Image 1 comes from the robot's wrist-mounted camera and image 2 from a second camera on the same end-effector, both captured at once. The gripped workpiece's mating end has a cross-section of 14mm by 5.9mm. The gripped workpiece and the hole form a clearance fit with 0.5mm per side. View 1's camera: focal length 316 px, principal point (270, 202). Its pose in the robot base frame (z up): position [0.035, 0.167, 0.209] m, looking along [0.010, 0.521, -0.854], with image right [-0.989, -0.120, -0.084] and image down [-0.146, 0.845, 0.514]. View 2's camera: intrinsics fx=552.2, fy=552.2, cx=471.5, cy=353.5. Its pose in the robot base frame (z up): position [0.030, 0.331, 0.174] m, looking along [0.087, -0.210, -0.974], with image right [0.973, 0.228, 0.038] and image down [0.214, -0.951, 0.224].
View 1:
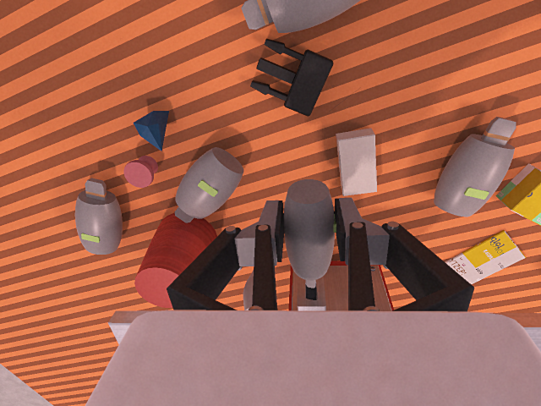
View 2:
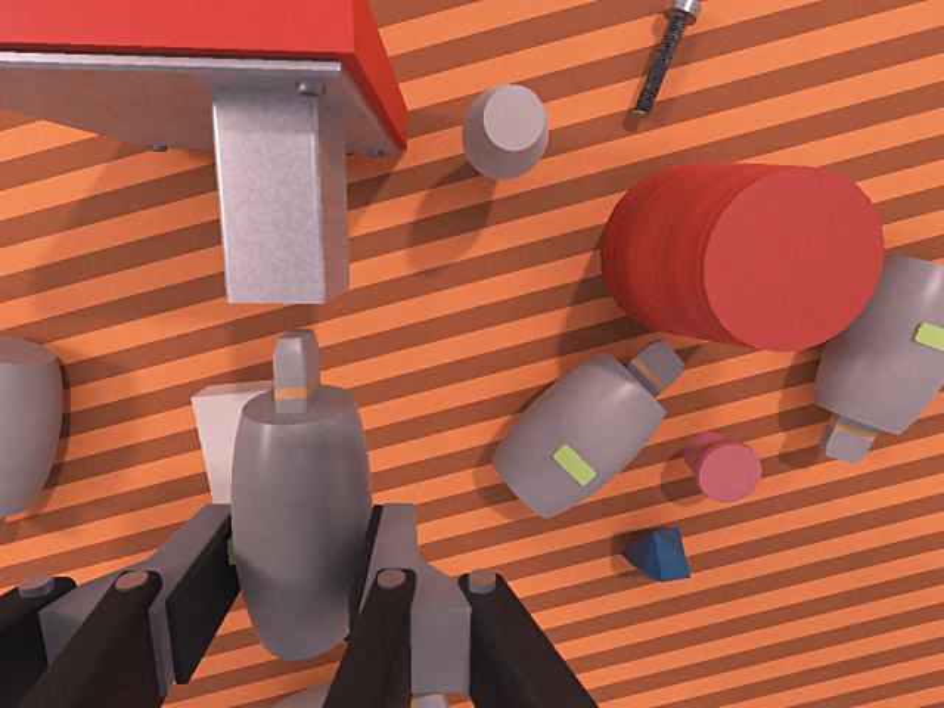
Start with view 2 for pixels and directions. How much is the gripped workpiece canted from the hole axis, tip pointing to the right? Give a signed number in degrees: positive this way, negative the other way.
0
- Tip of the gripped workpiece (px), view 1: (310, 281)
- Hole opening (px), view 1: (311, 290)
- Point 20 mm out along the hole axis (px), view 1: (310, 266)
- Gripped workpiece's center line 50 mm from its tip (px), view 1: (308, 212)
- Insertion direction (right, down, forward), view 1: [0.09, 0.86, 0.51]
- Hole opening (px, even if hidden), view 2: (295, 294)
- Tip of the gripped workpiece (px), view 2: (296, 333)
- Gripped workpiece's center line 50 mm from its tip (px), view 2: (308, 562)
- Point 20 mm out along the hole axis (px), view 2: (300, 394)
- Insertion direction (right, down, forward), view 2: [0.02, -0.97, -0.22]
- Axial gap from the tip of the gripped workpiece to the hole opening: 8 mm
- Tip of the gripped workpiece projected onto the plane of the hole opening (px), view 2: (294, 294)
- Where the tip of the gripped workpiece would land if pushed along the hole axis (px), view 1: (311, 290)
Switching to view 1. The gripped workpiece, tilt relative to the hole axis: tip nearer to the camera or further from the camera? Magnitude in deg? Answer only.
0 degrees
